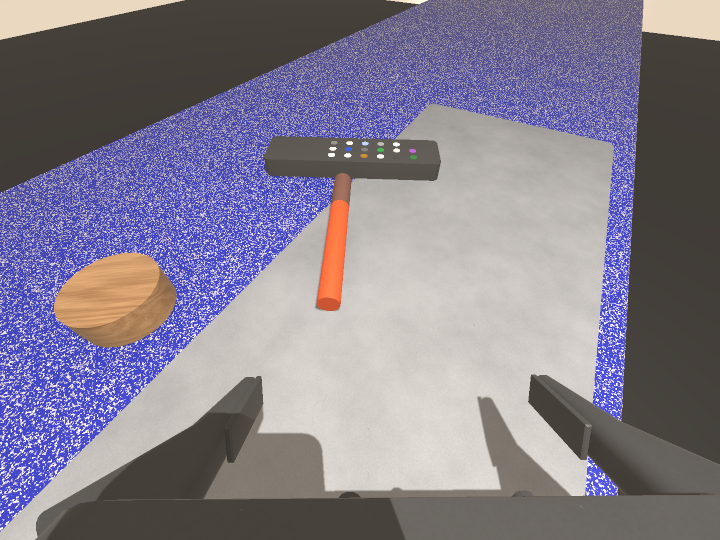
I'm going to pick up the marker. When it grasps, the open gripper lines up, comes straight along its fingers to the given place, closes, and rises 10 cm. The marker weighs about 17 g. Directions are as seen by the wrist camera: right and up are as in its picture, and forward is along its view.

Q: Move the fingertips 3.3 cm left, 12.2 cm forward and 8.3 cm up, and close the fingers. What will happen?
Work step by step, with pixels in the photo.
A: Open fingertips: [269, 226] and [404, 226]
Their height above the table: 1.1 cm
Way in: clear.
The fingers overlap it by 1.5 cm from their tips.
Width at the pads: 1.5 cm
Once gripped, the pads press on it head-on.
Weight: about 17 g
Center of mass: [337, 231]
The pads can hold that.
Answer: It's held firmly, and lifts cleanly.
